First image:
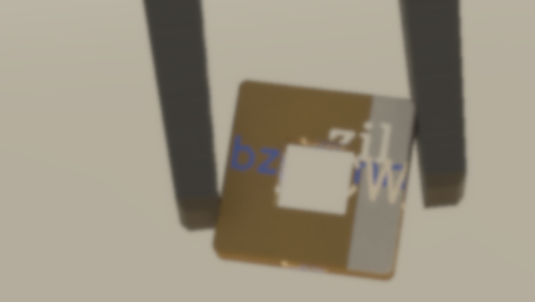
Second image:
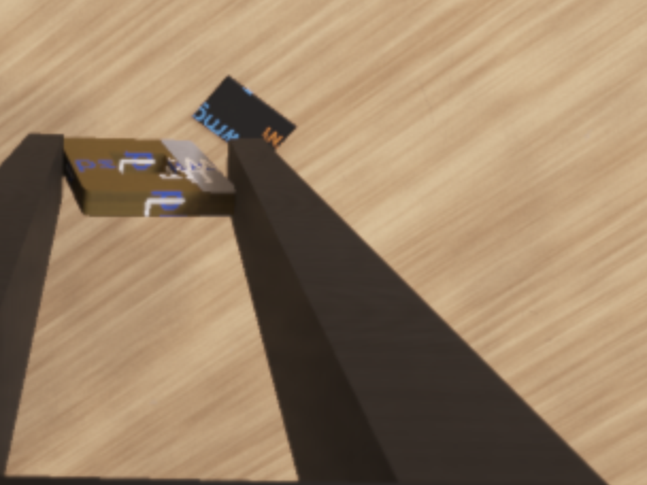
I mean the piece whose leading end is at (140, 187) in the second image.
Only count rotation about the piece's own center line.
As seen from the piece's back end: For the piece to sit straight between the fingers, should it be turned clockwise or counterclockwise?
clockwise

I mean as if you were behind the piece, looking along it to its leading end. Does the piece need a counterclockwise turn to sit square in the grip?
no

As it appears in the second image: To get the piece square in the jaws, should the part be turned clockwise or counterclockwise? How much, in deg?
14° clockwise

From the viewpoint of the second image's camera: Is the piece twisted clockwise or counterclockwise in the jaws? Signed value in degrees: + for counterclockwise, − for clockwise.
+14

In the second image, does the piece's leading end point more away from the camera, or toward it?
away
